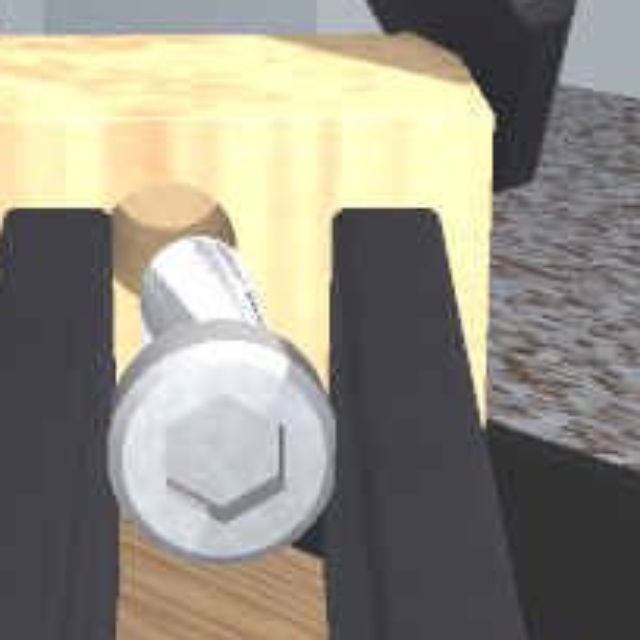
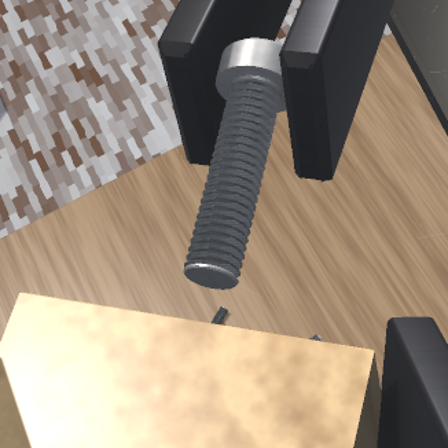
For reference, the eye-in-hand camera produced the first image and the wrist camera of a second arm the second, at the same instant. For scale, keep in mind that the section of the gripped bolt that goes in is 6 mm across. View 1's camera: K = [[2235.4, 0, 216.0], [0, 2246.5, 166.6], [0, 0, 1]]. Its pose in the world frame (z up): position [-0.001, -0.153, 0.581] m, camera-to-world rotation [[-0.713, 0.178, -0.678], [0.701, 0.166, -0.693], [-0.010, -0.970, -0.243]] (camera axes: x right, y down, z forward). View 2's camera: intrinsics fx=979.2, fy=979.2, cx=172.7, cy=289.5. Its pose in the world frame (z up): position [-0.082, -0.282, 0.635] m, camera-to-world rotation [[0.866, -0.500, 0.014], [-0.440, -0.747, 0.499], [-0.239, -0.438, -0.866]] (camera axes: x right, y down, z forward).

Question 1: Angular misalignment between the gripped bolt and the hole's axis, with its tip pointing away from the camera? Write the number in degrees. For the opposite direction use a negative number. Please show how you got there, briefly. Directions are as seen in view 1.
If it were straight, the gripped bolt would be seen about 18° from end-on
It's seen about 14° from end-on
Its back end leans 18 - 14 = 4° nearer to the camera, so its tip points further from the camera
=> 4
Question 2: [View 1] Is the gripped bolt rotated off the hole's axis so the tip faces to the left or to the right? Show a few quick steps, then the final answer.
Tip at [196, 290]
20 mm back along its center line: [215, 406]
If it were straight, that would be at [203, 437]
The difference has a component of 13.1 px to the right
At about 23.41 px/mm, that's 13.1 / 23.41 = 0.6 mm
Its back end leans asin(0.6 / 20) = 2° that way, so its tip points to the left
=> Left
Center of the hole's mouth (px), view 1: [168, 248]
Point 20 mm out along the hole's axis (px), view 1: [169, 376]
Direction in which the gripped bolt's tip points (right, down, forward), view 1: [-0.05, -0.19, 0.98]
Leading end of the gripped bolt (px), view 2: [210, 278]
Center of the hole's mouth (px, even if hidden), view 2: [203, 350]
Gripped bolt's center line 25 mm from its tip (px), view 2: [259, 75]
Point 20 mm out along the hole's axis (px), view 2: [252, 182]
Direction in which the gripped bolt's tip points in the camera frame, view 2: [-0.23, 0.91, -0.34]
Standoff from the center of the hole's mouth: 7.8 mm
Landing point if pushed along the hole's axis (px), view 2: [189, 347]
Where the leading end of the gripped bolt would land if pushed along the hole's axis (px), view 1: [194, 245]
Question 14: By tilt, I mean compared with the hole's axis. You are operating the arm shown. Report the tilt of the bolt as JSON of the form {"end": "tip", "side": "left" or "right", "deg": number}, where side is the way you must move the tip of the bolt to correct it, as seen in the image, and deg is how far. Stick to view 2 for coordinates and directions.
{"end": "tip", "side": "left", "deg": 3}
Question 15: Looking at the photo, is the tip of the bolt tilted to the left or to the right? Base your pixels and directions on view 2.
To the right.
